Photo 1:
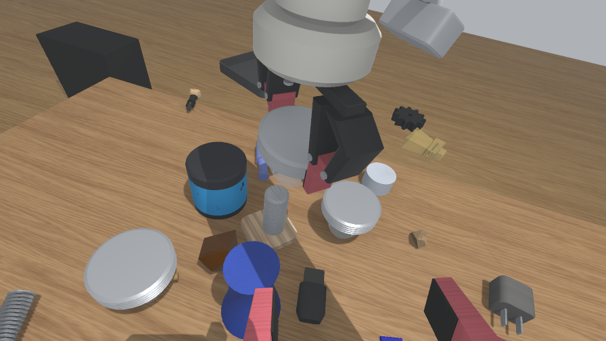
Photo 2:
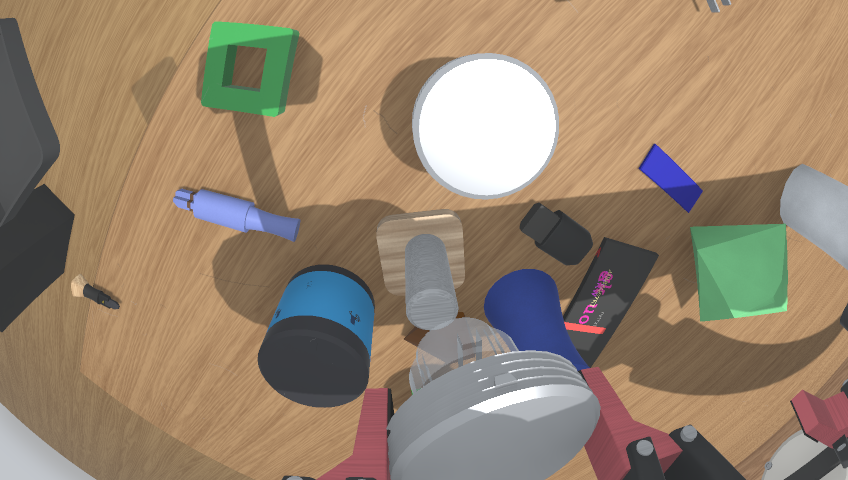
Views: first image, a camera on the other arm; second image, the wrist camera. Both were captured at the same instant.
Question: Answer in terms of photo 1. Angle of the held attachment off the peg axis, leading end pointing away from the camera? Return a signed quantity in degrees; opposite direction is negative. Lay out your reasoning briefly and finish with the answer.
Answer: If it were straight, the held attachment would be seen about 45° from end-on
It's seen about 37° from end-on
Its rear end leans 45 - 37 = 8° nearer to the camera, so its leading end points further from the camera
So: 8

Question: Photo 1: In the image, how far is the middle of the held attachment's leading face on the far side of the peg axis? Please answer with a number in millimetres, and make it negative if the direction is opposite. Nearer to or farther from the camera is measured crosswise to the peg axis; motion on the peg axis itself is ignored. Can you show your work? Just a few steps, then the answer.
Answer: Photo 1: leading end at (290, 172), peg at (277, 192)
Photo 2: leading end at (456, 349), peg at (432, 313)
Let g be the gap along the axis, d the offset away from photo 1's camera, and s the offset to the right in photo 1
s ≈ 8.6 mm
In photo 1 it looks 17.0 mm out along the axis: 0.64 g + 0.76 d - 0.02 s = 17.0
In photo 2 it looks 13.3 mm out along the axis: 0.62 g - 0.44 d - 0.65 s = 13.3
Solving: g = 29.1 mm, d = -1.9 mm
So: -1.9

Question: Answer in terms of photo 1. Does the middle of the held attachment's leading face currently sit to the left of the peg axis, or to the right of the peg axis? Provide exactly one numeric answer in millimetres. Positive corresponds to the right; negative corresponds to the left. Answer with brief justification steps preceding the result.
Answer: Leading end at (290, 172), peg at (277, 192)
Gap along the axis ≈ 29.0 mm
Pushed straight on, it lands at (286, 195)
Its miss has a component of 9.9 px to the right
Scale that way ≈ 1.15 px/mm
Offset = 9.9 / 1.15 = 8.6 mm
So: 8.6

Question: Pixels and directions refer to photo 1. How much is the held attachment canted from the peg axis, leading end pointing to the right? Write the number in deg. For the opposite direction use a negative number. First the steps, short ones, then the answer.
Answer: Leading end at (290, 172)
30 mm back along its center line: (297, 148)
If it were straight, that would be at (294, 144)
The difference has a component of 3.4 px to the right
At about 1.39 px/mm, that's 3.4 / 1.39 = 2.4 mm
Its rear end leans asin(2.4 / 30) = 5° that way, so its leading end points to the left
So: -5

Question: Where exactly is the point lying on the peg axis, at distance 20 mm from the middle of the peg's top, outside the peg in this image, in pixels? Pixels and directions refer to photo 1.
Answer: (278, 177)

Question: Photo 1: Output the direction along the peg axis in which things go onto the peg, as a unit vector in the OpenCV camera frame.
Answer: [-0.14, 0.70, 0.70]

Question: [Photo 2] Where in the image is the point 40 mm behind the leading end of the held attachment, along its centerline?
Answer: (496, 445)

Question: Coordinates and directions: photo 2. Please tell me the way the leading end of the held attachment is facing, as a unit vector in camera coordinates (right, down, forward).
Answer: [-0.21, -0.43, 0.88]

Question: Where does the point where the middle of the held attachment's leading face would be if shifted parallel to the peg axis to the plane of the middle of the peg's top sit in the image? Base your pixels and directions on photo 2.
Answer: (447, 299)

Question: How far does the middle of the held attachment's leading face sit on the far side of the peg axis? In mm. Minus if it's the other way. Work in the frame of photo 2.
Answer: -5.8

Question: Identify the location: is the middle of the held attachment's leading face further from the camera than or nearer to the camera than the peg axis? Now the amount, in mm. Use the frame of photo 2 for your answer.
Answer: nearer, 5.8 mm
